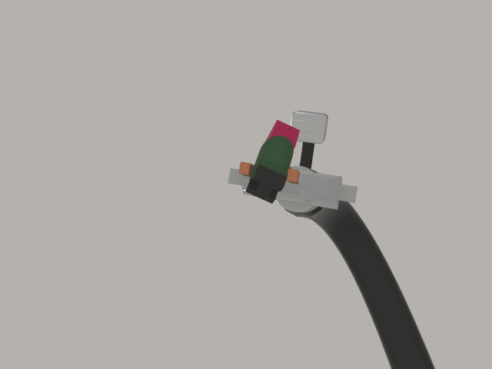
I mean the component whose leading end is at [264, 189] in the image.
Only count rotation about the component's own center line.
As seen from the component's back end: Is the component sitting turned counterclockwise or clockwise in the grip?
Counterclockwise

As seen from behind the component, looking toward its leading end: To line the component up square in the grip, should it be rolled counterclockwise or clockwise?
Clockwise

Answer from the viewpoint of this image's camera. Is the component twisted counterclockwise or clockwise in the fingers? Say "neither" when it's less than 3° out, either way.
Clockwise

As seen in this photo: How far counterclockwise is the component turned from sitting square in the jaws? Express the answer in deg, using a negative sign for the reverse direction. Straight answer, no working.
-24
